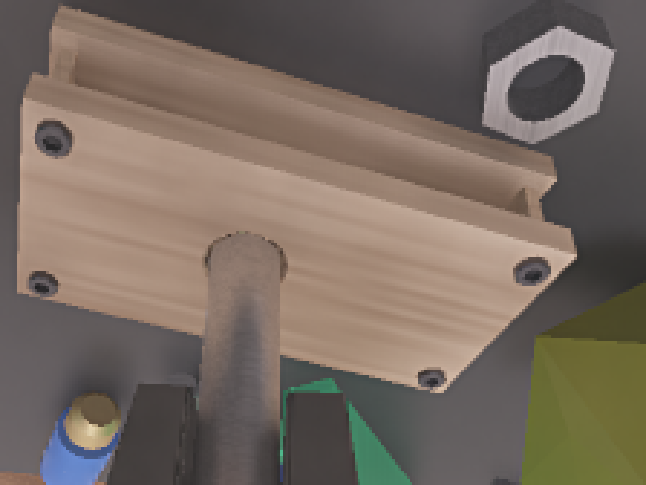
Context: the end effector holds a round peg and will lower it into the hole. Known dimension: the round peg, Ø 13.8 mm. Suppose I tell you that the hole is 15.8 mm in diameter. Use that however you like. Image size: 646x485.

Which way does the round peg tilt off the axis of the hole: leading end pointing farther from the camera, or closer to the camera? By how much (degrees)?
Farther, 1.9°
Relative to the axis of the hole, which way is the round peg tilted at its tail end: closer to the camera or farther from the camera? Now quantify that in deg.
Closer, 1.9°
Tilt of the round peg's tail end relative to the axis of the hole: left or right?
Right
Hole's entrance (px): (244, 265)
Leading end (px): (244, 261)
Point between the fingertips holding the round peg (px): (241, 428)
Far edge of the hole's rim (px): (242, 293)
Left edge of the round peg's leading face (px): (209, 259)
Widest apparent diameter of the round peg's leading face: 70 px
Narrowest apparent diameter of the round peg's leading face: 52 px
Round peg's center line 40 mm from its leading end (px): (237, 433)
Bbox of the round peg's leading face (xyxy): [210, 234, 280, 286]
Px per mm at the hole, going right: 5.1
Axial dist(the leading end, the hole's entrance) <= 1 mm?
Yes
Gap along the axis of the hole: 0.5 mm
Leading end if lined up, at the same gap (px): (244, 267)
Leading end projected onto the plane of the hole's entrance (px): (245, 259)
